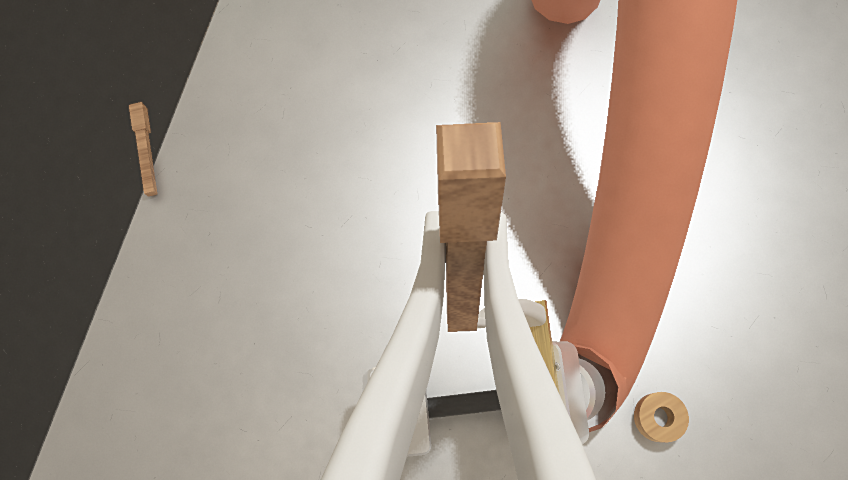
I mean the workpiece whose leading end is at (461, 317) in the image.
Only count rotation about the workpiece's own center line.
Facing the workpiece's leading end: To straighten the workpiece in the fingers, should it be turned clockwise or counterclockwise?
counterclockwise

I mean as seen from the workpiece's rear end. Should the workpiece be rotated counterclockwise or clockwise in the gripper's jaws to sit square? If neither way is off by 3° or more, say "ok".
clockwise
